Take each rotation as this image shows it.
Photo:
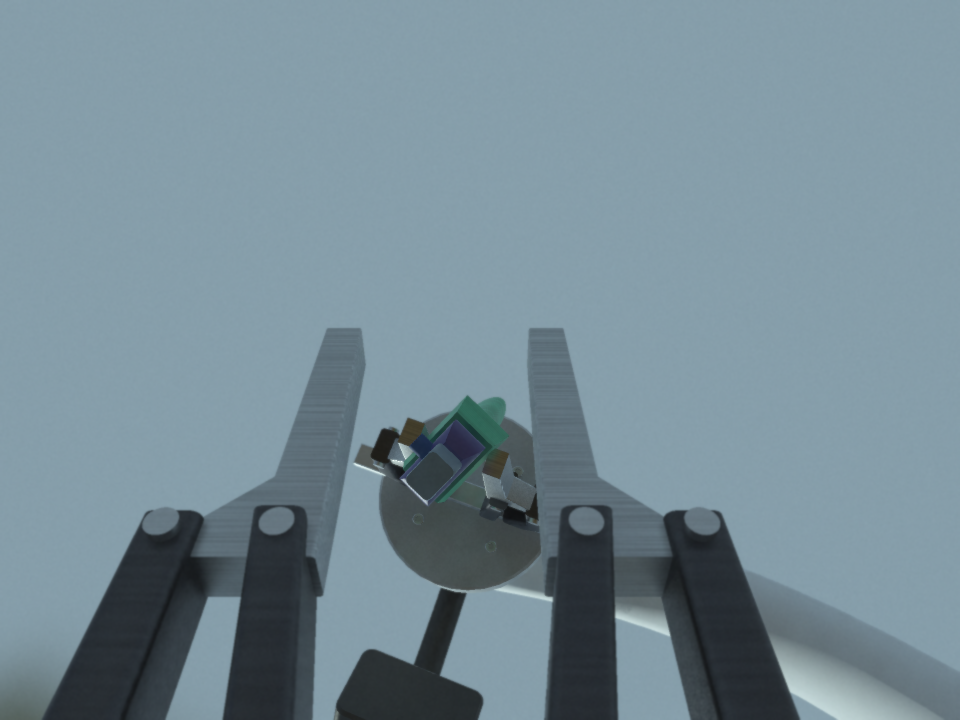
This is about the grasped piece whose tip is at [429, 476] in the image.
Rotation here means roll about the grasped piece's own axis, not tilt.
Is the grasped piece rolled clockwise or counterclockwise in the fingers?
clockwise
